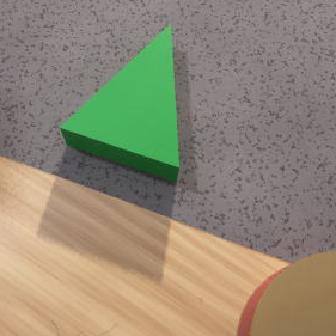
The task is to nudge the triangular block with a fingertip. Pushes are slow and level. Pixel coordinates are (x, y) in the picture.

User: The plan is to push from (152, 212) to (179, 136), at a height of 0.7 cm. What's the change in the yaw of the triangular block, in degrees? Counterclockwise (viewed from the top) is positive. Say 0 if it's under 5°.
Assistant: 28
